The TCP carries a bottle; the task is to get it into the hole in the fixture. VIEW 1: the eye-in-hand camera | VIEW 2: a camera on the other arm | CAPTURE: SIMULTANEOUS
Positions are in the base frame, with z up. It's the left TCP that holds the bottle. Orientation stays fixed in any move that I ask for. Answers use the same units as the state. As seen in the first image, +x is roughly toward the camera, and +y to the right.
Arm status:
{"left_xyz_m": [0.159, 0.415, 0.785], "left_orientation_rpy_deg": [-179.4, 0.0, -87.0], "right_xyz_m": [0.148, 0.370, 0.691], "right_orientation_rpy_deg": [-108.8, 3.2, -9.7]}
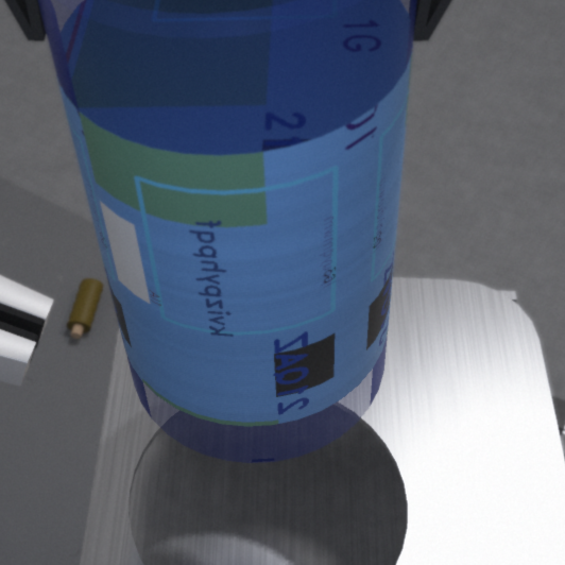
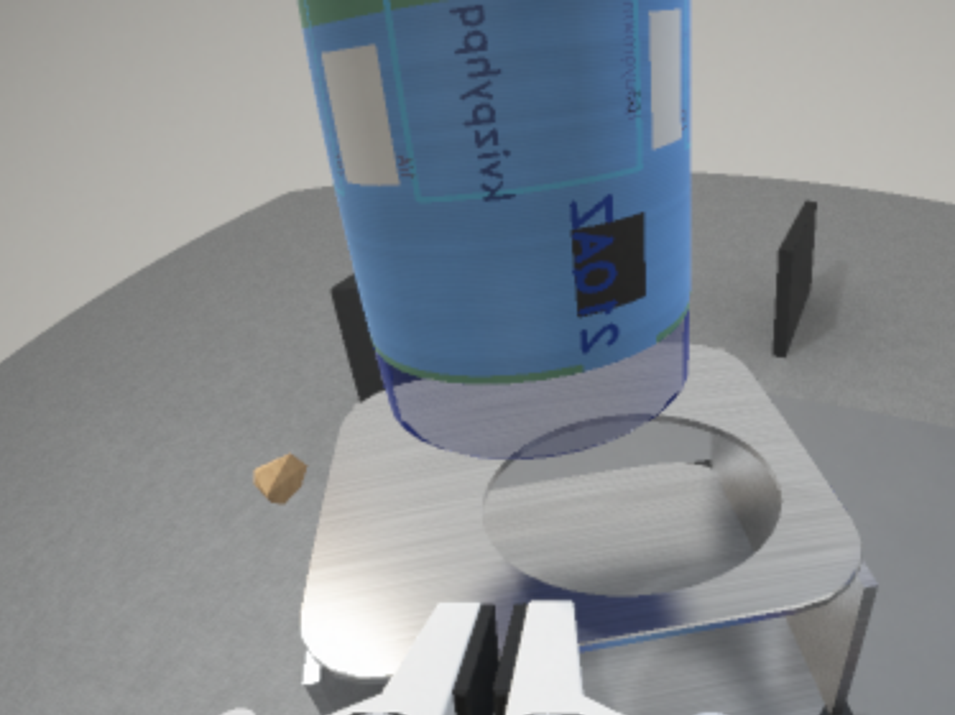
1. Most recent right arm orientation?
[-108.8, 3.2, -9.7]

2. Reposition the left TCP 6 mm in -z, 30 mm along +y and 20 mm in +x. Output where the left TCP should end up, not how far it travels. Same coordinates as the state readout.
[0.179, 0.445, 0.779]

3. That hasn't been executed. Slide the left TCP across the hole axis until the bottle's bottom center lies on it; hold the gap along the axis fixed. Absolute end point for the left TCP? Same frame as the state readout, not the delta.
[0.175, 0.419, 0.785]
